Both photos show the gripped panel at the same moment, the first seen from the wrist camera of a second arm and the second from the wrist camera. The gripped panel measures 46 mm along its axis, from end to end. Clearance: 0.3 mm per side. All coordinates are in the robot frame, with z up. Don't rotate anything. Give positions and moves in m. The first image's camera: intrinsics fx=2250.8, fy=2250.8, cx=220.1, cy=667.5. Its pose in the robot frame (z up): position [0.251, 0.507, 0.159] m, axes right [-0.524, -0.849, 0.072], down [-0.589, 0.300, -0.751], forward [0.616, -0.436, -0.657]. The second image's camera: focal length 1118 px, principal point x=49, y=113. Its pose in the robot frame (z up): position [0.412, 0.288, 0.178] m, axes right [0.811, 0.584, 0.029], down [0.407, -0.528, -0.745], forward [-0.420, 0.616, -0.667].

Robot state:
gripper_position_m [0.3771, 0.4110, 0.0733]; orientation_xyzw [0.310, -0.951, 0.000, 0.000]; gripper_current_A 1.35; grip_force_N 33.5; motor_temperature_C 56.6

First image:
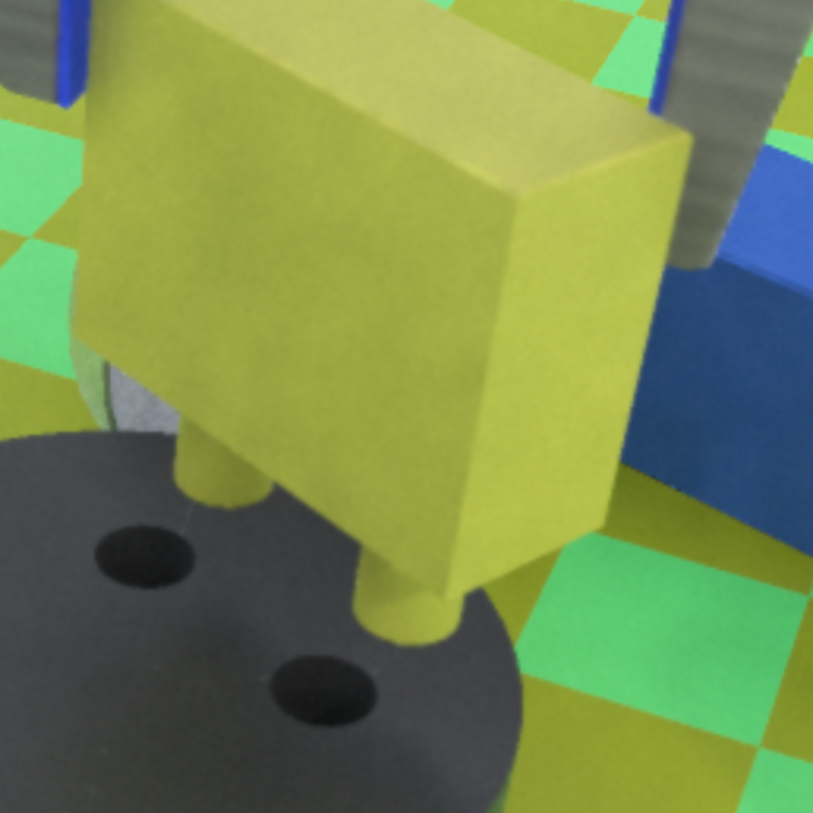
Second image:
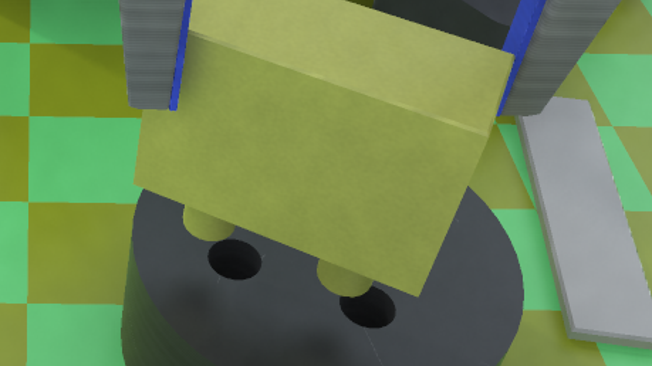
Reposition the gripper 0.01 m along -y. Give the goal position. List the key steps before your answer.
Now at [0.3771, 0.4110, 0.0733]
Move by [0.0000, -0.0100, 0.0000]
x: 0.3771 + 0.0000 = 0.3771
y: 0.4110 - 0.0100 = 0.4010
z: 0.0733 + 0.0000 = 0.0733
Answer: [0.3771, 0.4010, 0.0733]
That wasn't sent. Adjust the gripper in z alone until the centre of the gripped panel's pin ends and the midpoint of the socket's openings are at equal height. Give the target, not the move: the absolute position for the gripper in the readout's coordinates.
[0.3771, 0.4110, 0.0635]
